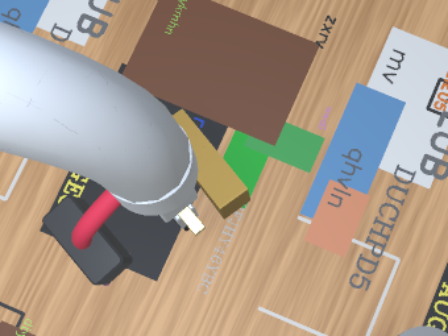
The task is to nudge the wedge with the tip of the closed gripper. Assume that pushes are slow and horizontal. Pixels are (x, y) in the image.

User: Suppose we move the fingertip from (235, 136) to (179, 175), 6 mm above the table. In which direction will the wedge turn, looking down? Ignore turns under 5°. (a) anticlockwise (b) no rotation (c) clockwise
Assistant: a
